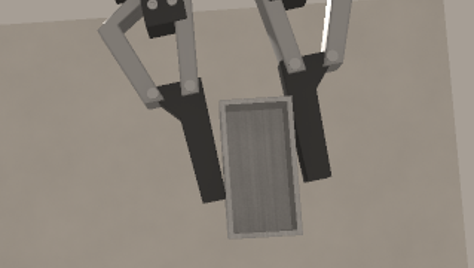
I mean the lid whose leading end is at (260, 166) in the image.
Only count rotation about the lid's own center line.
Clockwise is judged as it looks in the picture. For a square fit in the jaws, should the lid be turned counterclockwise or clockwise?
counterclockwise
